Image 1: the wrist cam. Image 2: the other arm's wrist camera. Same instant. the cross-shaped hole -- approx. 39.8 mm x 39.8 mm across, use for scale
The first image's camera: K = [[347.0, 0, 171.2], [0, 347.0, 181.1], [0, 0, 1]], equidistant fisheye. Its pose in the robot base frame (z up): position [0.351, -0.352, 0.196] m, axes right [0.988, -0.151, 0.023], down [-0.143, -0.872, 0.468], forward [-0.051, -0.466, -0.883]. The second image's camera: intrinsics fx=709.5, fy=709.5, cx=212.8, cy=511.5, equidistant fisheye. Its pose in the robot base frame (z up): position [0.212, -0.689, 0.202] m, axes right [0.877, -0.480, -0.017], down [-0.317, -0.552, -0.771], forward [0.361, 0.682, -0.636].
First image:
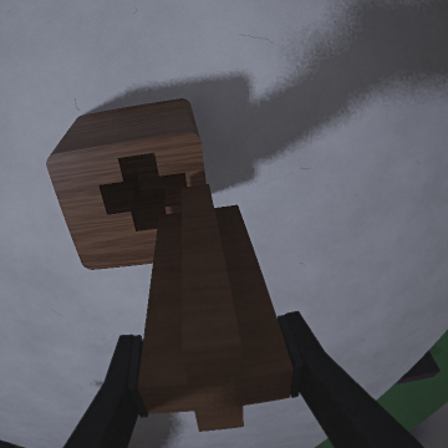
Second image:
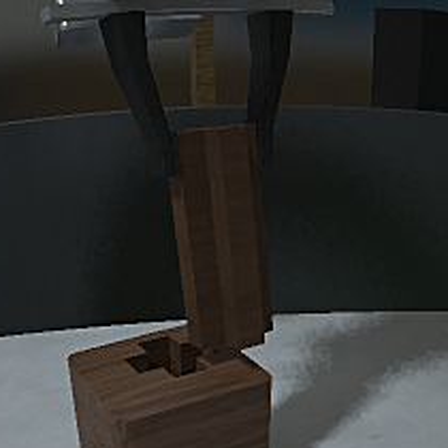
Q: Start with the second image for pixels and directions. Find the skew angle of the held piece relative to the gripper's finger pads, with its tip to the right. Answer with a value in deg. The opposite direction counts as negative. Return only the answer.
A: 1

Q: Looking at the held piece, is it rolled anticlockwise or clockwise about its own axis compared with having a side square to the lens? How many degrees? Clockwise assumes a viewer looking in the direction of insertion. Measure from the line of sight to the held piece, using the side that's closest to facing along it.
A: anticlockwise, 28°

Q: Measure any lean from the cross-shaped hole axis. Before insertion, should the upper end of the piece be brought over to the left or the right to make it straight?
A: right

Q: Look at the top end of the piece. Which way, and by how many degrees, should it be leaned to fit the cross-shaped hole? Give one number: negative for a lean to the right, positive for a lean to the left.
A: -5°

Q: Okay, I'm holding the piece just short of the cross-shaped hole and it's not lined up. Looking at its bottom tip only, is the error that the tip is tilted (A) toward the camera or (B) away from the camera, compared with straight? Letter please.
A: A

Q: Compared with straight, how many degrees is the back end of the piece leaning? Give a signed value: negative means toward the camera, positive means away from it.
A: +6°
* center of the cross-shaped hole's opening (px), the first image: (144, 194)
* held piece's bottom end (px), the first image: (200, 221)
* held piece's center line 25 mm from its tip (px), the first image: (203, 251)
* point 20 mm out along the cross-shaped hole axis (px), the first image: (142, 218)
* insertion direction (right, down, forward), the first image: [-0.02, -0.47, 0.88]
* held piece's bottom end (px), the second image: (231, 336)
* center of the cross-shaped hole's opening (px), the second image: (171, 355)
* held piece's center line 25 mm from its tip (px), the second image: (226, 282)
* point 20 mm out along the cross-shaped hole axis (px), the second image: (169, 314)
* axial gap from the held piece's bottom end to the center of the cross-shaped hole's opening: 9.0 mm
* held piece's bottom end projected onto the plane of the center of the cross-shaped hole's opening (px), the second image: (231, 354)
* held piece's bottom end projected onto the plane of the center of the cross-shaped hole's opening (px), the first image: (198, 211)

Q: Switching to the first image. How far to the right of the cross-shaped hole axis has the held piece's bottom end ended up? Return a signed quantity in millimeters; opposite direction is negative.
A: 24.7

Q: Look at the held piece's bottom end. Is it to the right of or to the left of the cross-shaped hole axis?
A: right
